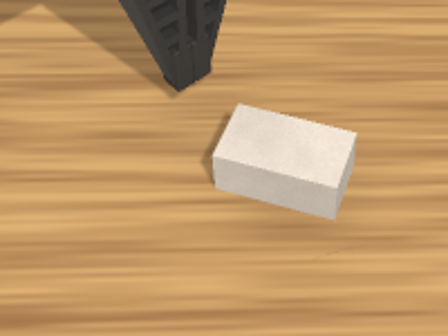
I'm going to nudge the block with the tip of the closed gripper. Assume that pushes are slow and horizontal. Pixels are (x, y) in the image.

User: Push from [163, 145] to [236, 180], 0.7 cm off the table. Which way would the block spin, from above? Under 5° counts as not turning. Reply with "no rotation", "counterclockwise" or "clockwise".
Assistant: counterclockwise
